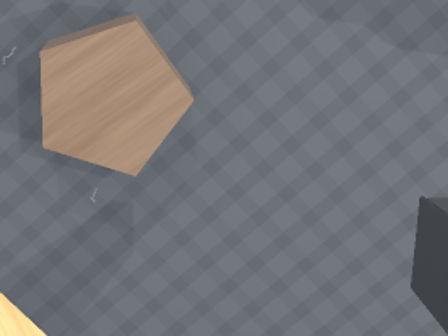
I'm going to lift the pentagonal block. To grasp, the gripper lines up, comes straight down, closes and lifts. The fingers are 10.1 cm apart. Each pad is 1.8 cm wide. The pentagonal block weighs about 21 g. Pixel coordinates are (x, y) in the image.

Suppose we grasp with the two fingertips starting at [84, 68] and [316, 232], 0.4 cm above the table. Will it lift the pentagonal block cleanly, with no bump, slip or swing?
No.
